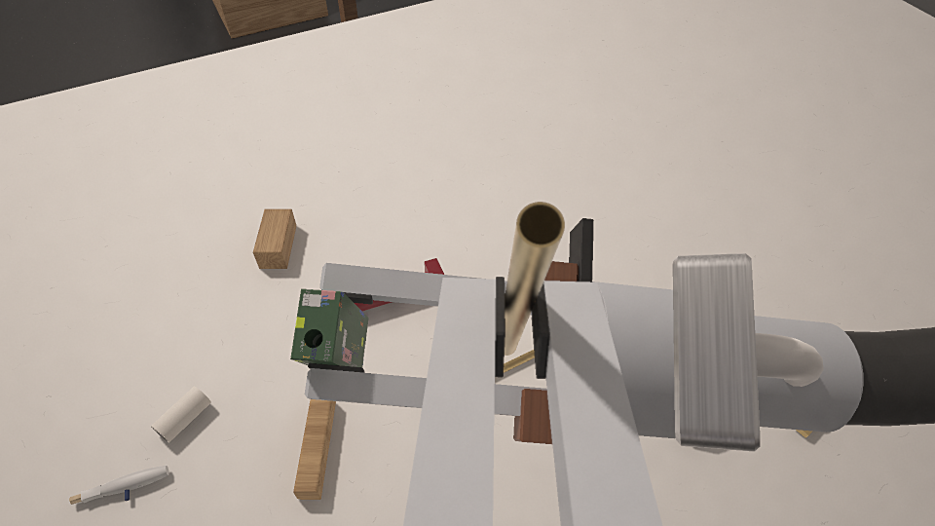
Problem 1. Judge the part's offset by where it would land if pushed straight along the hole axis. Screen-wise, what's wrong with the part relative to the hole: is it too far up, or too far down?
It's too far down on the screen.

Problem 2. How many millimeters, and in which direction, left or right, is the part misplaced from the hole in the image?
79.4 mm, right

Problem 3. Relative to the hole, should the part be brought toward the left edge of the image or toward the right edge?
It should be brought toward the left edge.

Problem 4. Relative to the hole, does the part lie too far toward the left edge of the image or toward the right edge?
It lies too far toward the right edge.
